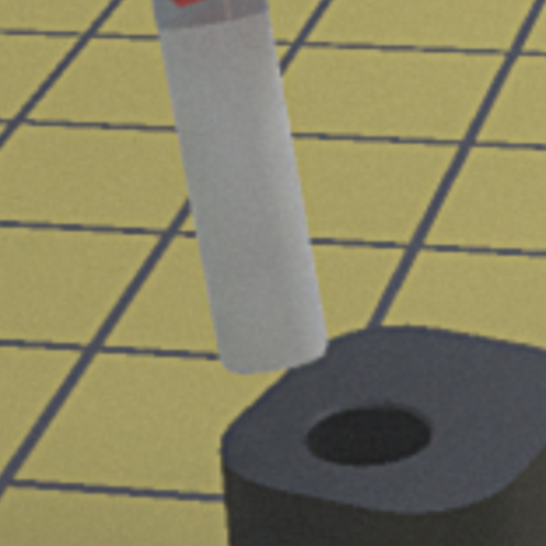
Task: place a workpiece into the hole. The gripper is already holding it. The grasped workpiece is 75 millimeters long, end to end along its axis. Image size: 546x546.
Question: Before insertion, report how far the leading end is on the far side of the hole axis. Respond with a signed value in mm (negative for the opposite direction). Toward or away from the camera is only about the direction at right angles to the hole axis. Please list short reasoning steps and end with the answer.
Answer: Leading end at (275, 360), hole at (367, 432)
Gap along the axis ≈ 11.0 mm
Pushed straight in, it lands at (283, 449)
Its miss has a component of 10.7 px to the near side
Scale that way ≈ 4.42 px/mm
Offset = 10.7 / 4.42 = 2.4 mm
Answer: -2.4
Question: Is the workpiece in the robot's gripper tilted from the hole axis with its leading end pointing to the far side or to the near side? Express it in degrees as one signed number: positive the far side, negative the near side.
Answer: -16
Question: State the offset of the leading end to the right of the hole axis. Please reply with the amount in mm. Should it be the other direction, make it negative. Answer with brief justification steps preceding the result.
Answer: Leading end at (275, 360), hole at (367, 432)
Gap along the axis ≈ 11.0 mm
Pushed straight in, it lands at (283, 449)
Its miss has a component of 85.7 px left
Scale that way ≈ 9.08 px/mm
Offset = 85.7 / 9.08 = 9.4 mm
Answer: -9.4
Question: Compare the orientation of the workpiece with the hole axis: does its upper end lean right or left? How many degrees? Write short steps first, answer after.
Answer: Leading end at (275, 360)
30 mm back along its center line: (224, 83)
If it were straight, that would be at (254, 100)
The difference has a component of 29.4 px left
At about 9.66 px/mm, that's 29.4 / 9.66 = 3.0 mm
Its upper end leans asin(3.0 / 30) = 6° that way, so its leading end points right
Answer: 6° left
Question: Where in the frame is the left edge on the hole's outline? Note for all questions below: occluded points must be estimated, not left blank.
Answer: (305, 437)
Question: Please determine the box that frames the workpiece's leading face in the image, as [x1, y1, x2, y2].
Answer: [227, 348, 323, 373]
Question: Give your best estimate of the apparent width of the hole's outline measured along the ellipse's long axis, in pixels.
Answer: 125
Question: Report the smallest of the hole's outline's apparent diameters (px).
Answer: 61
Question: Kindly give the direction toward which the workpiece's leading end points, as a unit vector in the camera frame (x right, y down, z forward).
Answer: [0.16, 0.94, 0.29]
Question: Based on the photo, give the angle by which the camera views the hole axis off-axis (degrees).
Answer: 61
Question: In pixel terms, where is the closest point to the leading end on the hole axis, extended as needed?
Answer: (362, 344)
